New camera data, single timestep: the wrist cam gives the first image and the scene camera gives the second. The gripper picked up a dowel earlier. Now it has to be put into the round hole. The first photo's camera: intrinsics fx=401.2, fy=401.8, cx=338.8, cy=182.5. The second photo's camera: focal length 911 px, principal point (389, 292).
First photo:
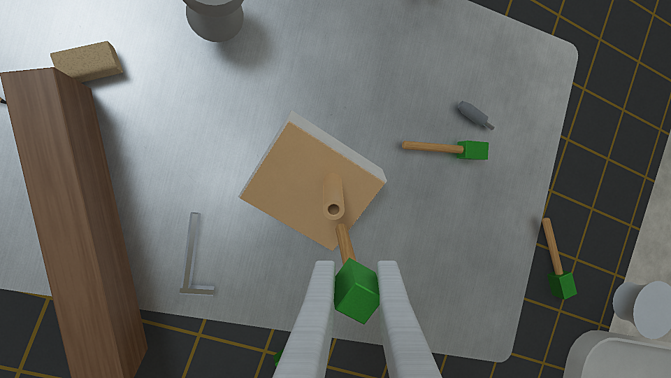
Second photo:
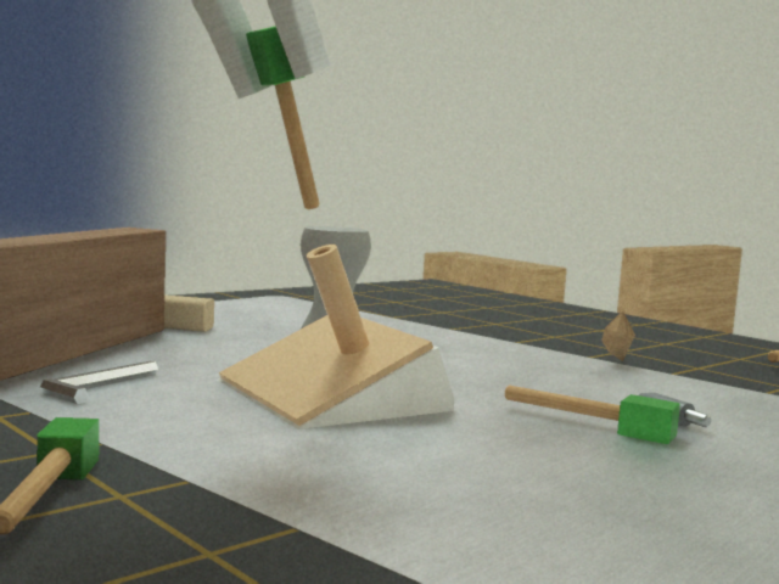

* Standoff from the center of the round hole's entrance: 19.8 mm
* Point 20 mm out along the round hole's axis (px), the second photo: (306, 207)
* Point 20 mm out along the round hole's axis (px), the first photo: (334, 225)

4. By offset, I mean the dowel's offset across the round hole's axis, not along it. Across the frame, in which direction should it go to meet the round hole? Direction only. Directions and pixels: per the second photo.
left

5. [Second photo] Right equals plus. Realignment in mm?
-2.3 mm

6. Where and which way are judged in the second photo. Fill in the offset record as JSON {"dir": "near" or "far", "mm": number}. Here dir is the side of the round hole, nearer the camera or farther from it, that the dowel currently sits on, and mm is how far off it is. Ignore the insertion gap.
{"dir": "near", "mm": 3.6}
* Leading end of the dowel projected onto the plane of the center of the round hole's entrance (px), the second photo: (327, 251)
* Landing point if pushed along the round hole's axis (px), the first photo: (340, 212)
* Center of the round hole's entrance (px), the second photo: (321, 251)

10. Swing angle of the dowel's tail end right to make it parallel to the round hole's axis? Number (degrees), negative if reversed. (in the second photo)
-5.4

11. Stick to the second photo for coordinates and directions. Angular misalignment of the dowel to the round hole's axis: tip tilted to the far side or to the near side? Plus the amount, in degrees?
Near side, 1.6°
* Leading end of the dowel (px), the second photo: (312, 207)
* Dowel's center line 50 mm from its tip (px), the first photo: (352, 274)
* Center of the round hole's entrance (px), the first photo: (333, 210)
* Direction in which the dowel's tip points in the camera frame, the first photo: [-0.10, -0.30, 0.95]
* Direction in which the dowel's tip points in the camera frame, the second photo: [0.20, 0.93, 0.31]
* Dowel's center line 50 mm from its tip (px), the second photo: (283, 86)
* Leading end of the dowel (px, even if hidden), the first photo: (341, 228)

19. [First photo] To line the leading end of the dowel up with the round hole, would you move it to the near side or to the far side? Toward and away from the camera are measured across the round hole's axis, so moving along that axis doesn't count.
Near side

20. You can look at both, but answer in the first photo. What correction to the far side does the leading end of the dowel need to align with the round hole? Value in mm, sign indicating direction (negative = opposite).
-2.0

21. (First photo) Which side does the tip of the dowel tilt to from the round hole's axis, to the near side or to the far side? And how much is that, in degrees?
Far side, 4.0°

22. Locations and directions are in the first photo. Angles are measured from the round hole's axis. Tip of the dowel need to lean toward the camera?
Yes

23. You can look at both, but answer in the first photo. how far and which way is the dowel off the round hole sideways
3.8 mm right

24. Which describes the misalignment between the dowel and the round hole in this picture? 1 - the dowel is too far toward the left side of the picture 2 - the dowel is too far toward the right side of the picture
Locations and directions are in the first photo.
2
